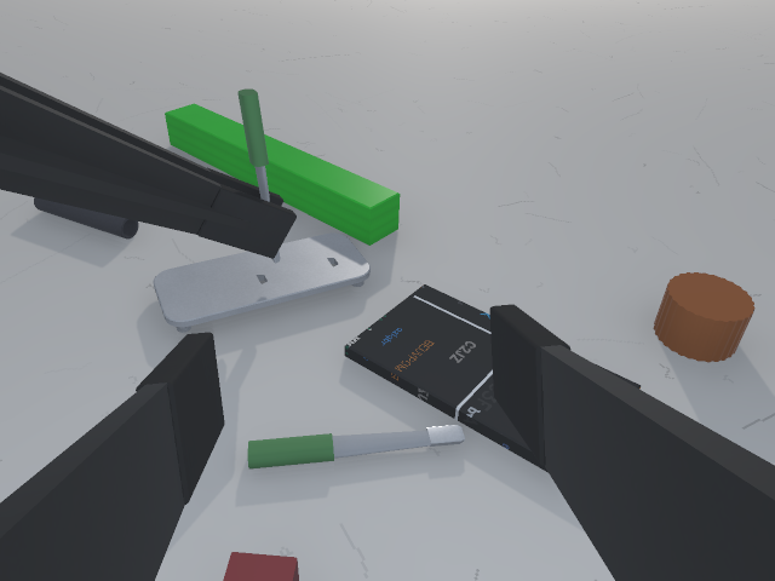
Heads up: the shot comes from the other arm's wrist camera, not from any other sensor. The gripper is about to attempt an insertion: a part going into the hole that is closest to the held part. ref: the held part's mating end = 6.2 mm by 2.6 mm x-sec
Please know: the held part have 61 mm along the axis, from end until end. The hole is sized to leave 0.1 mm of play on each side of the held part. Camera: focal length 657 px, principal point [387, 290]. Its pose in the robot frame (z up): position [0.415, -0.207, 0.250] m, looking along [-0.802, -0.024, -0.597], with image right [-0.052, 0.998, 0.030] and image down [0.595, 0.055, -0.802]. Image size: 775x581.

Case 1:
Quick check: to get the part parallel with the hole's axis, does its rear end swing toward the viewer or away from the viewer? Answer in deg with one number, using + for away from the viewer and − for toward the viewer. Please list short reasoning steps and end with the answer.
If it were straight, the part would be seen about 56° from end-on
It's seen about 61° from end-on
Its rear end leans 61 - 56 = 5° away from the viewer, so its tip points toward the viewer
So: -5
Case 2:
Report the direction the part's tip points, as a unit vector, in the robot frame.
[0.07, 0.09, -0.99]
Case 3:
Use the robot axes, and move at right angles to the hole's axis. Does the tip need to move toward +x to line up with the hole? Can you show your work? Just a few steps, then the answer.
Move to the right ≈ -5.4 mm, along [-0.25, 0.97, 0.00]
Move away from the viewer ≈ -1.3 mm, along [-0.97, -0.25, 0.00]
x: -5.4 × -0.25 + -1.3 × -0.97 = 2.6 mm
So: yes
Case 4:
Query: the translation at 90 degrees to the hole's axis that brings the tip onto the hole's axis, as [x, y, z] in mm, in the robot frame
[2.6, -5.0, 0.0]
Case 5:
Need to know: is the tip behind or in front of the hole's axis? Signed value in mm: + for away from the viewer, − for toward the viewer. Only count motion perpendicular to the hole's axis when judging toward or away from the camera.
+1.3
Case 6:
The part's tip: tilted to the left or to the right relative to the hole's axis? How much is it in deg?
4° right
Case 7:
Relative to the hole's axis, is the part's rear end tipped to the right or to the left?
left
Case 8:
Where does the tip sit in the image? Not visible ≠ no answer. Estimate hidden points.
[275, 260]
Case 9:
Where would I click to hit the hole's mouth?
[262, 278]
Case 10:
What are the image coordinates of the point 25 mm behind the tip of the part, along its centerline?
[265, 197]
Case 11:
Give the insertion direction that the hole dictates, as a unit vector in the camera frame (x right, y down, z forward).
[-0.03, 0.80, 0.60]
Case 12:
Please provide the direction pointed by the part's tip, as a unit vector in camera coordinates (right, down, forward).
[0.05, 0.84, 0.54]
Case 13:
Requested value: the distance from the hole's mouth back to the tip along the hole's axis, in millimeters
6.9
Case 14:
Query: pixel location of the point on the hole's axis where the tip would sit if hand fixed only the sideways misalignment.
[260, 263]
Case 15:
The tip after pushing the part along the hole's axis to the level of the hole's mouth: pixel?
[276, 275]
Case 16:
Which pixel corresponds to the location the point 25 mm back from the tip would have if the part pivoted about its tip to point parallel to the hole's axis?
[270, 199]
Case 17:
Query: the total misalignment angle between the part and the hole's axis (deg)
6
